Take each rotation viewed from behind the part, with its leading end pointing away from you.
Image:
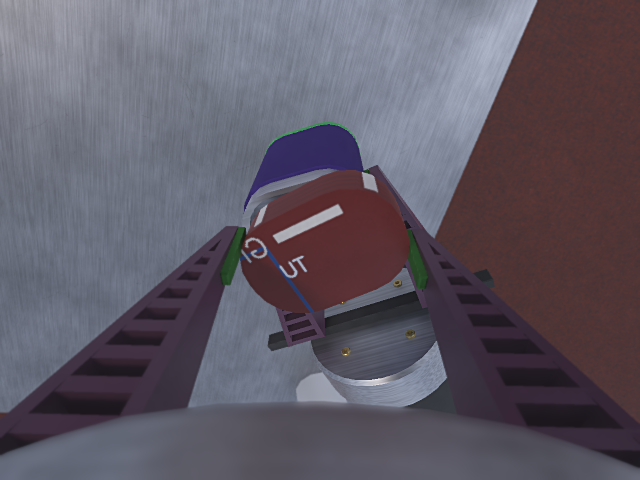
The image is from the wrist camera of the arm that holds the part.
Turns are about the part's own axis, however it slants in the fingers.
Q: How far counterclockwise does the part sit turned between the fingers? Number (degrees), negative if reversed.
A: +29
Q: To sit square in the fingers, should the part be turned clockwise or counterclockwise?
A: Clockwise
